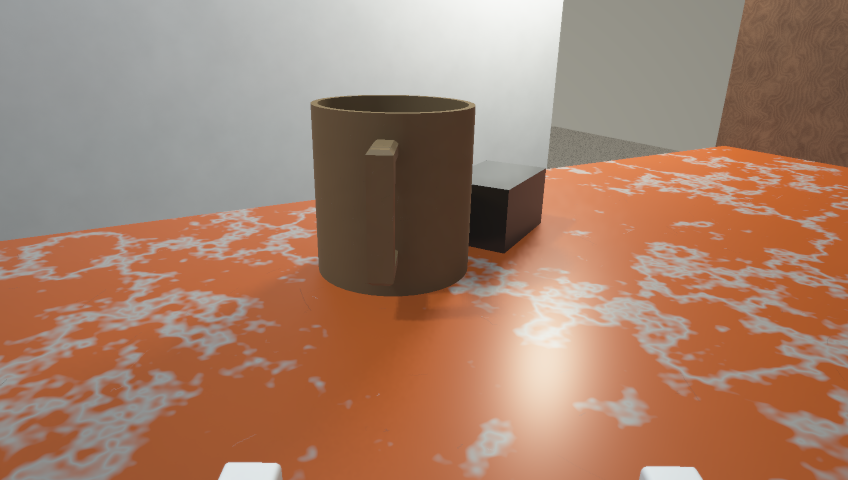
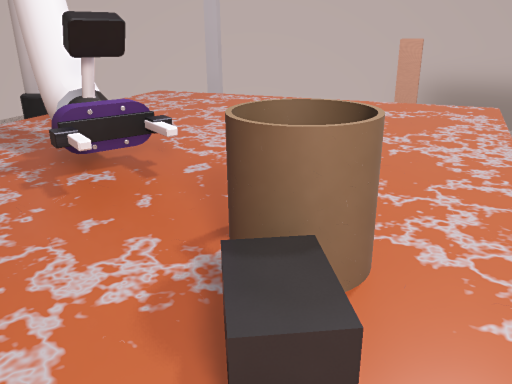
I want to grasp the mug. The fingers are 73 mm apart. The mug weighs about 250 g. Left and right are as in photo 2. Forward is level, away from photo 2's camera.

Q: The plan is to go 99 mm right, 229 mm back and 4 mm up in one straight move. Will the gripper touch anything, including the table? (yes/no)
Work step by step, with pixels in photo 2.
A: Path of the gripper's tip: (131, 138) to (218, 248)
Height above the table: 41 mm to 45 mm
After 175 mm, a finger hits the mug at (242, 185).
Answer: yes
